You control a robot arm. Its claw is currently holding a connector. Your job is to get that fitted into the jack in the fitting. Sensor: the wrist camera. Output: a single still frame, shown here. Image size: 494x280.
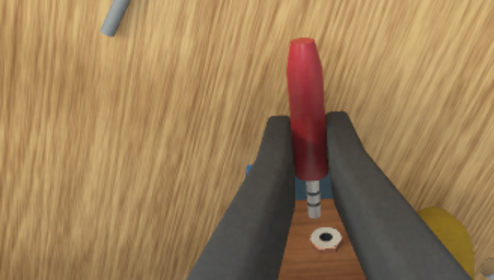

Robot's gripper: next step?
Tilt the connector's back end 3° to the right and 3° nearer to the camera, pivoting on its tip. Shift the connector 0.0031 m to the right. Then slide it straight in.
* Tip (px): [314, 216]
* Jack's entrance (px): [326, 237]
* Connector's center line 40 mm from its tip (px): [305, 80]
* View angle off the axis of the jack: 49°
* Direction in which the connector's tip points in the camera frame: [0.05, 0.91, 0.41]
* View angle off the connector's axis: 55°
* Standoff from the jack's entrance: 0.0077 m
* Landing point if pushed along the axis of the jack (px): [315, 237]
